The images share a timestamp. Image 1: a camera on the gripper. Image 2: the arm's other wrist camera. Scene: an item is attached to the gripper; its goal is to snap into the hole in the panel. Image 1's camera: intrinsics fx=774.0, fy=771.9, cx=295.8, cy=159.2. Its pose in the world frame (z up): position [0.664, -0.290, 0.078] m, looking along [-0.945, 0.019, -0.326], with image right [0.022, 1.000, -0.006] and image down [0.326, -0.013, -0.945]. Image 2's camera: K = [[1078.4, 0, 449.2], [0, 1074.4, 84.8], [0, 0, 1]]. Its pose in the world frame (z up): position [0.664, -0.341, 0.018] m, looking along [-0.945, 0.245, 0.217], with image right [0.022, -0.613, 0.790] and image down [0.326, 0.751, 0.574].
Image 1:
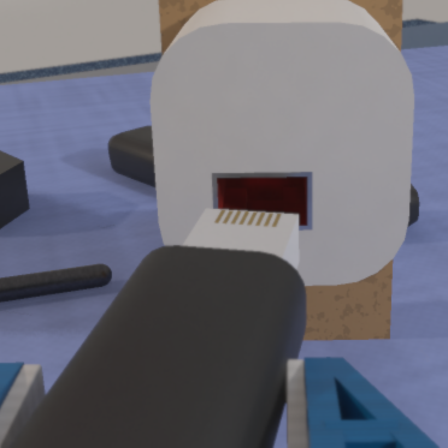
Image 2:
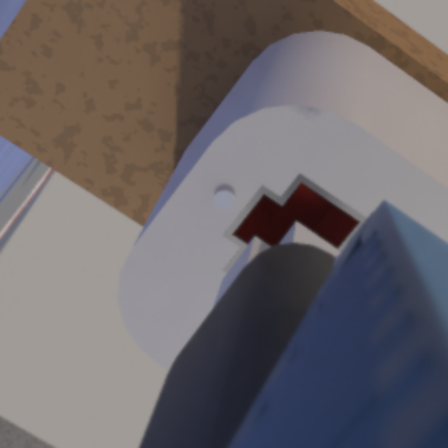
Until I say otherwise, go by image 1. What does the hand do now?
Tilt the item's rear end 11° to the right and 4° toward the viewer, pivoting on its tip. Shift the item 0.10 cm to the right. Then push it straight in.
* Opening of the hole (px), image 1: [262, 201]
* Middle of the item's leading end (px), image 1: [253, 234]
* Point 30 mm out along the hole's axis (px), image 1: [257, 314]
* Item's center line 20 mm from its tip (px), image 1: [209, 325]
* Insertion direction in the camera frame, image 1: [-0.02, -0.33, 0.95]
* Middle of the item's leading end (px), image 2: [288, 290]
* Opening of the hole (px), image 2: [295, 245]
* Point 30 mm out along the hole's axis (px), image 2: [250, 431]
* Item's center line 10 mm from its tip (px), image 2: [282, 330]
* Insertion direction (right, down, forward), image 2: [-0.02, -0.33, 0.94]
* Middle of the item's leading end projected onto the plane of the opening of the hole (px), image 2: [300, 237]
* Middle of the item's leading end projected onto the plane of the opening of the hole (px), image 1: [255, 202]
